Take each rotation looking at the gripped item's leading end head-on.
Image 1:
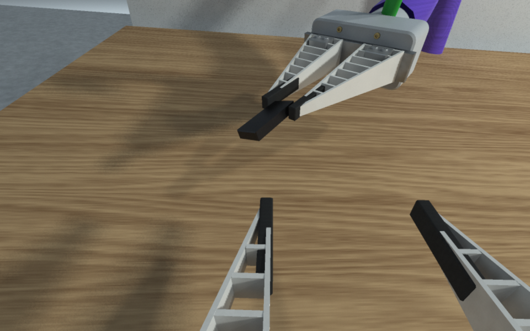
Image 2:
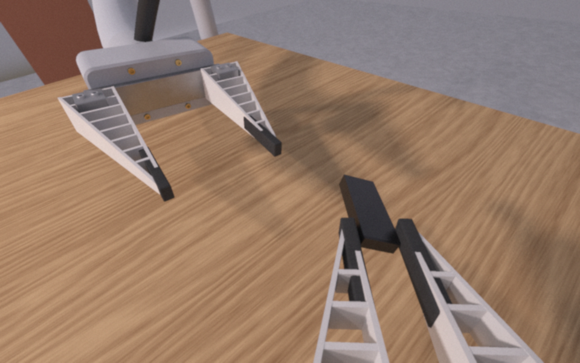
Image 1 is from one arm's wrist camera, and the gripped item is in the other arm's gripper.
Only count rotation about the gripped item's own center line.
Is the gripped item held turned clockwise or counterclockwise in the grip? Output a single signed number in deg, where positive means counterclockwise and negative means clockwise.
17
